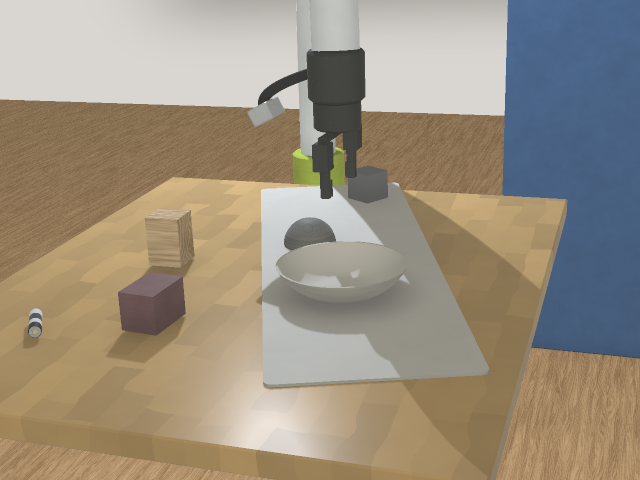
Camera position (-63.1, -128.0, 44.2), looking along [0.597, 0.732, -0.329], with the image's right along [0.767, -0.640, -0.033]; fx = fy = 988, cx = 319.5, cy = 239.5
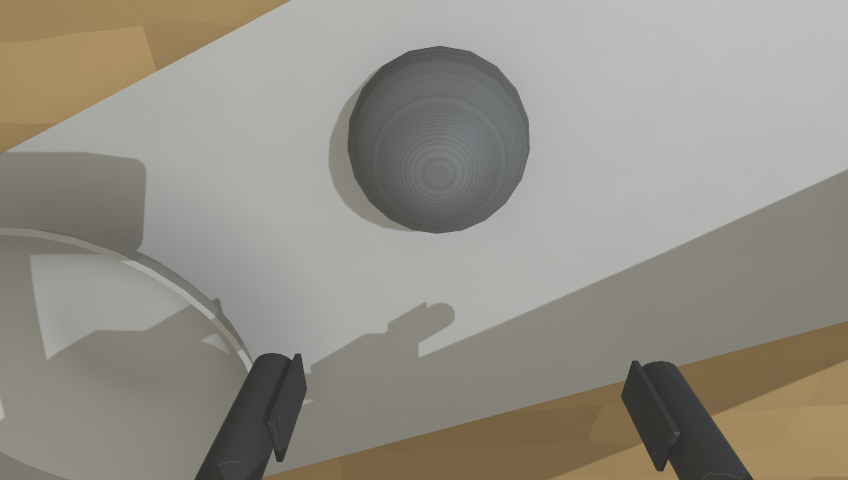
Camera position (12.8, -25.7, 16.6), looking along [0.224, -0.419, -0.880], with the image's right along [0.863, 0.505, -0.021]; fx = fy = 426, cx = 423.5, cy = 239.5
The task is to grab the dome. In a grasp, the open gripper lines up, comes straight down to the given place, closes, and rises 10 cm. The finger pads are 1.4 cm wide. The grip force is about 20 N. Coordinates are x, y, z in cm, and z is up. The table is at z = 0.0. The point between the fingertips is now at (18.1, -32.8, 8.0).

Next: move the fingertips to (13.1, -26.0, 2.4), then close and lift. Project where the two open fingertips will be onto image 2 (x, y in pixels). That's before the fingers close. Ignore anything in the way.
(287, 26) and (583, 29)

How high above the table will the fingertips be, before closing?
2.4 cm

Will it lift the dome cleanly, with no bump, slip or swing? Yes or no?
No

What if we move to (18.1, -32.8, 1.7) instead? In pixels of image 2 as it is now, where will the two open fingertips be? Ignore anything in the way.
(346, 255) and (563, 259)

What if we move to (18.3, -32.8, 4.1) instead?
(340, 293) and (588, 297)

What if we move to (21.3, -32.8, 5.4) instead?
(409, 349) and (665, 355)

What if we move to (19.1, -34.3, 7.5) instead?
(320, 404) and (609, 411)

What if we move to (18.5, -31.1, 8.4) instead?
(344, 347) and (695, 354)

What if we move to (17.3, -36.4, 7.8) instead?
(239, 428) and (522, 434)

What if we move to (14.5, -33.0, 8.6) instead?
(161, 337) and (519, 344)

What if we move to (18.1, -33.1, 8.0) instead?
(299, 379) and (617, 386)
